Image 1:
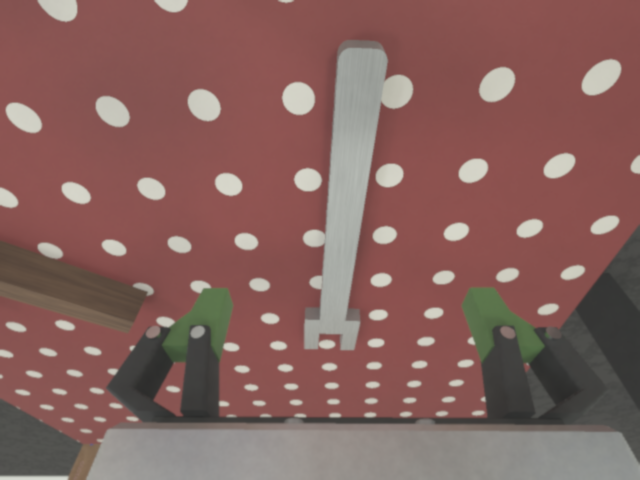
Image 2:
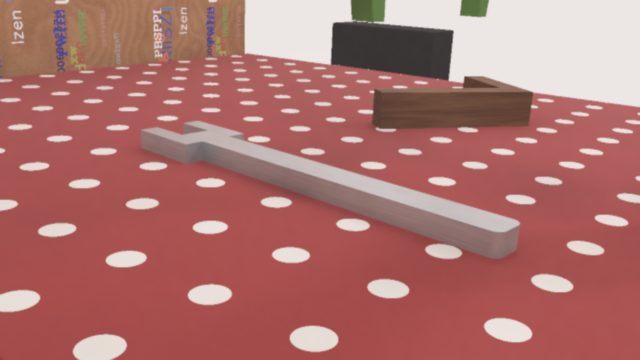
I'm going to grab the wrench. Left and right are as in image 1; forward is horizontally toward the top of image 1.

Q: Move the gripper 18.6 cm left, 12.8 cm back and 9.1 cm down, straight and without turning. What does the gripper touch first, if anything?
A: The L-shaped part

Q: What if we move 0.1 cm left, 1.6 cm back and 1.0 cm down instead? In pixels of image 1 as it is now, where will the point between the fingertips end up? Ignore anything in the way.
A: (341, 301)

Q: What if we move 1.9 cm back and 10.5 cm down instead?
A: (337, 185)

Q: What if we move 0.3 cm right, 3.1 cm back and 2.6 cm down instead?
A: (347, 292)

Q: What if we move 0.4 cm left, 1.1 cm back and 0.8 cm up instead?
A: (337, 329)

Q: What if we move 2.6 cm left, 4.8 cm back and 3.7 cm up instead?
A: (282, 439)

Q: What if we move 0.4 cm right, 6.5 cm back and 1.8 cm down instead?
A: (346, 341)

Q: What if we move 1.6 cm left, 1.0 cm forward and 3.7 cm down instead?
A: (309, 216)

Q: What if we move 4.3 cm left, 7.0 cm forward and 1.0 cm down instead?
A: (203, 112)
